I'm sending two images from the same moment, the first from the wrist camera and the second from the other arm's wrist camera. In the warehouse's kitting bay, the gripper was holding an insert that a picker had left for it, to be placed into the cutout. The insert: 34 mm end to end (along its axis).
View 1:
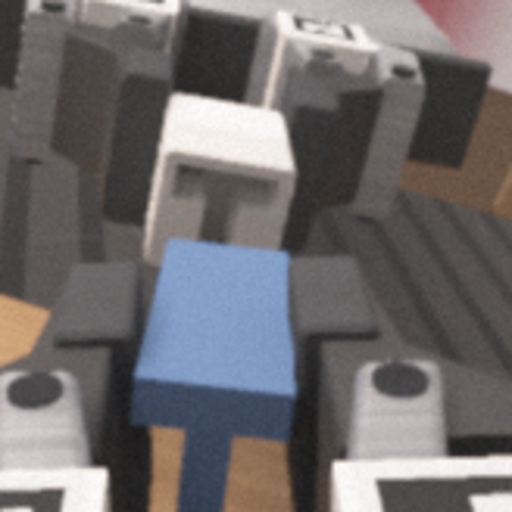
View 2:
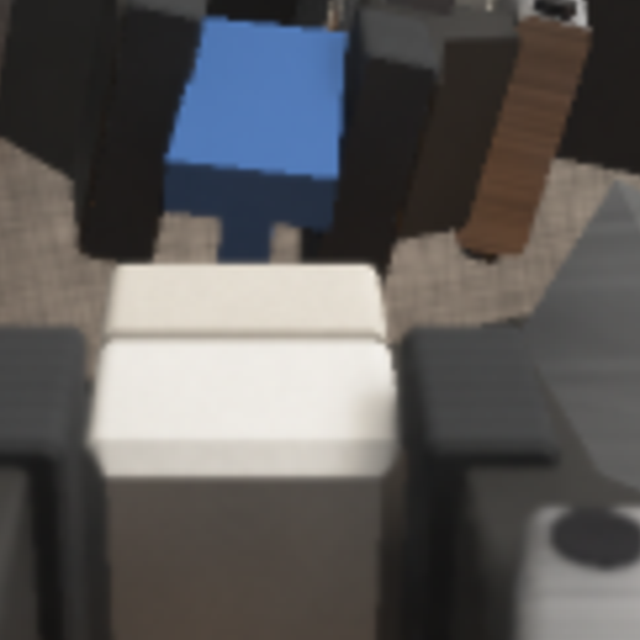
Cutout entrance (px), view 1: (218, 218)
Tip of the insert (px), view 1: (221, 299)
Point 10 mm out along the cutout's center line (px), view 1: (220, 249)
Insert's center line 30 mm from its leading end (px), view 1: (208, 431)
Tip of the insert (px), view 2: (244, 244)
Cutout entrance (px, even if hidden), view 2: (244, 378)
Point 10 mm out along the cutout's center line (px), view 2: (244, 317)
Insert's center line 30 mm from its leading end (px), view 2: (266, 105)
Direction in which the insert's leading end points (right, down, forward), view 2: [-0.07, 0.48, -0.88]
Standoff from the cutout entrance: 23.8 mm
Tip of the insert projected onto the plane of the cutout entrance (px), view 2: (244, 379)
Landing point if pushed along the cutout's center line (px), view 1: (218, 218)

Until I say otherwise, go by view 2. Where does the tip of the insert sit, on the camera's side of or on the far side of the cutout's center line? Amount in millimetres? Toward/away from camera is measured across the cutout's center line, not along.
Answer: 0.0 mm

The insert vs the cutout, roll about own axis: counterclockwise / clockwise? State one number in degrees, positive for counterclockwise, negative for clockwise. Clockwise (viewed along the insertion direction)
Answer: 5

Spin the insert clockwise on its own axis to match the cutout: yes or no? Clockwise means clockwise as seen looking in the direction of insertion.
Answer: Yes

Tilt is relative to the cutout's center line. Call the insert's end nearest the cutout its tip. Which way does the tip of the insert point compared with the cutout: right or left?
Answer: Left

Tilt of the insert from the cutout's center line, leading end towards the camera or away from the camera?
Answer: Away
